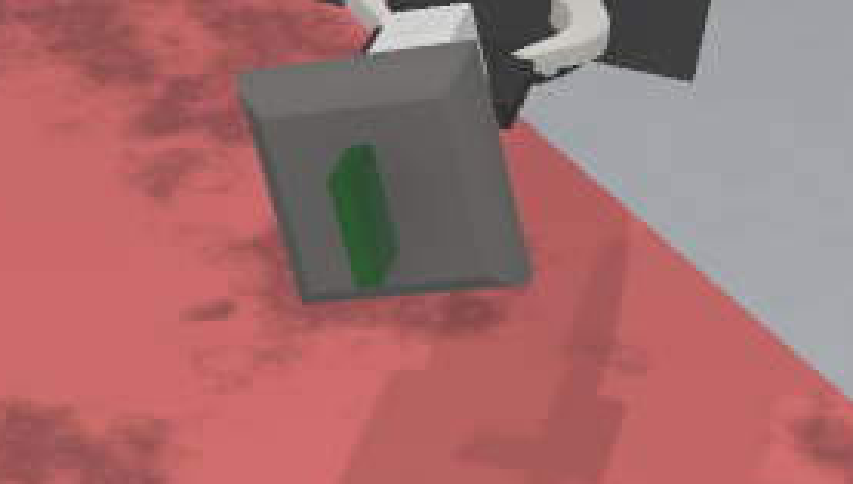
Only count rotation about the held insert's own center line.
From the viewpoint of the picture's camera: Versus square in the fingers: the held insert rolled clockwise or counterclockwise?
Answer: counterclockwise
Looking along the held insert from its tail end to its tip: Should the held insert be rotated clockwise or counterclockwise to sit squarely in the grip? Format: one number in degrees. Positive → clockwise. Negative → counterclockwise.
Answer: -21.4
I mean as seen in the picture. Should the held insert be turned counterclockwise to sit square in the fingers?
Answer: no
